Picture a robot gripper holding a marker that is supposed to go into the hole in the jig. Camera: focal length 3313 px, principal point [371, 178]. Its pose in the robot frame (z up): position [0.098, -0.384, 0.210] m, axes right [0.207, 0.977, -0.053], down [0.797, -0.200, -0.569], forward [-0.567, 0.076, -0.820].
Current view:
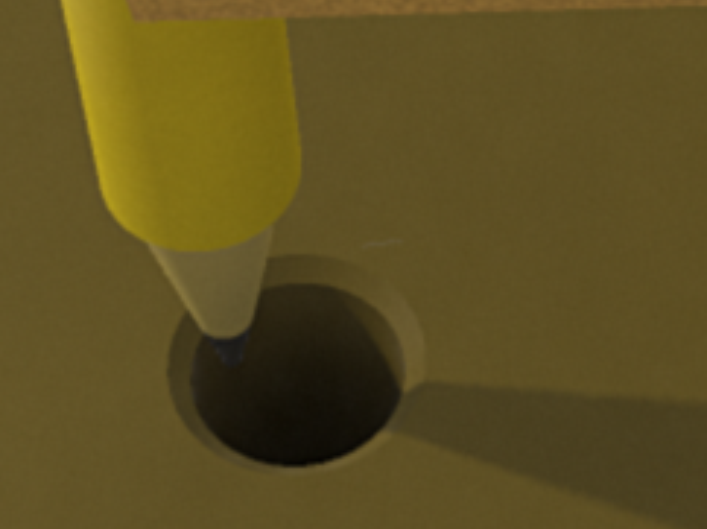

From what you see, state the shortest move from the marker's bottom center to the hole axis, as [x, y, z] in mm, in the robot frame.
[0.3, 4.0, 0.0]
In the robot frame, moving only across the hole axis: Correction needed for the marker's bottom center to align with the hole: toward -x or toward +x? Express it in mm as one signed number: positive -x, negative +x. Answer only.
-0.3
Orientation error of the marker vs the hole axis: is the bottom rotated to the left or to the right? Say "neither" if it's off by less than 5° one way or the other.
neither
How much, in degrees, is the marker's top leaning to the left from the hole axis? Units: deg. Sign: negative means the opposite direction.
0
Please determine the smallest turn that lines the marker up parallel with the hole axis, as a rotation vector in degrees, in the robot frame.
[0, 0, 0]
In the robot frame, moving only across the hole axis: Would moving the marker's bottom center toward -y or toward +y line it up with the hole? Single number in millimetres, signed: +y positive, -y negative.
4.0
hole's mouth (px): [296, 362]
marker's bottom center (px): [232, 358]
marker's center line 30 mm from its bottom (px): [185, 76]
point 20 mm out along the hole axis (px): [272, 183]
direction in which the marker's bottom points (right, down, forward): [0.05, 0.57, 0.82]
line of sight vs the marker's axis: 32°
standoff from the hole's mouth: 1.4 mm
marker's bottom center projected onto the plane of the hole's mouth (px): [234, 370]
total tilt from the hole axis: 0°
